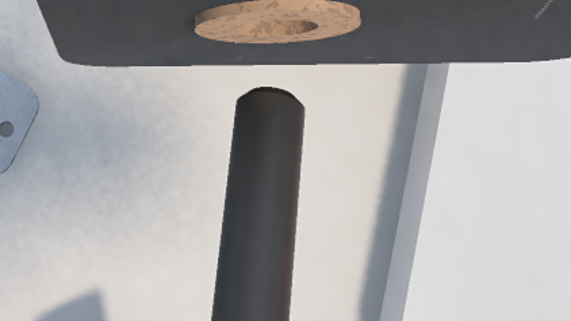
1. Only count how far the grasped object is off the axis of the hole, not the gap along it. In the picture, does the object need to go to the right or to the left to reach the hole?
It needs to go to the right.

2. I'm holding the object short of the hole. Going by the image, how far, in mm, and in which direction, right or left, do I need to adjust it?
1.1 mm, right

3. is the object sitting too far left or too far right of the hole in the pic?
too far left

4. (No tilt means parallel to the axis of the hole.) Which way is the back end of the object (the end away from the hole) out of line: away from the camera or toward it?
Toward it

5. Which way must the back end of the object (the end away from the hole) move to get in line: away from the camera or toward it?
Away from the camera

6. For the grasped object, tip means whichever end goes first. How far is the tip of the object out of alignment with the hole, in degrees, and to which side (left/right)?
8 degrees, right

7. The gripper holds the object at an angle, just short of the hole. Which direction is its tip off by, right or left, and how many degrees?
Right, 8 degrees

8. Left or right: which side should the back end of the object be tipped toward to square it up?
Right

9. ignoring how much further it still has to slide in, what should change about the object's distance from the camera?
make it closer
